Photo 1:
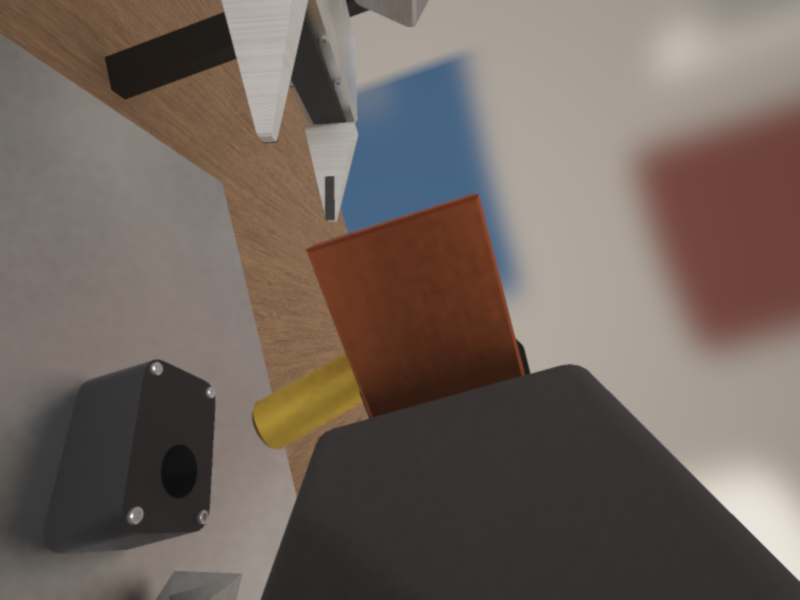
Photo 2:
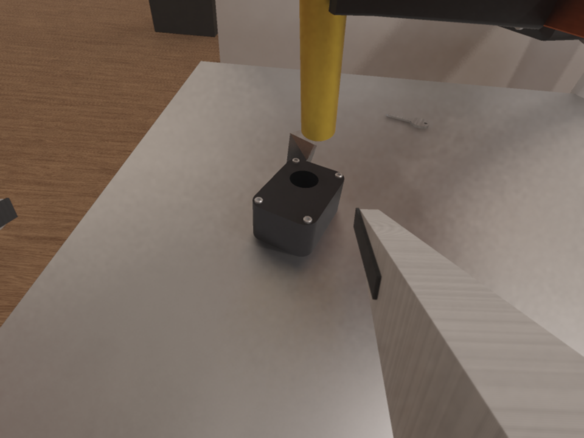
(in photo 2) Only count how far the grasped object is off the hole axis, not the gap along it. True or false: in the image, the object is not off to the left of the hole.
True

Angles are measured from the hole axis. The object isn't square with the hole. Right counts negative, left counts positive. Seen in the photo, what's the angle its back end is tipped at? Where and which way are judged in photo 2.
5°

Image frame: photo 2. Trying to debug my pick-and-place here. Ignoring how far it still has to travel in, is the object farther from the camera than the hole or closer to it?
Closer

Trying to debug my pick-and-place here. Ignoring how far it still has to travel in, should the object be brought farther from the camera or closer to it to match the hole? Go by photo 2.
Farther

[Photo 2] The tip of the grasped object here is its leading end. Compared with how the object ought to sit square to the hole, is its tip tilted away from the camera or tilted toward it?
Away from the camera

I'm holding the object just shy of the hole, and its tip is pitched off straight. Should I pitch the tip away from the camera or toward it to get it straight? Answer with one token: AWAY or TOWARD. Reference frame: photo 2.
TOWARD

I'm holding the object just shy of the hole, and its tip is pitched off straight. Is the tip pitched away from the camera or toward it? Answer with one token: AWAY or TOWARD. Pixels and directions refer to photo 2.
AWAY
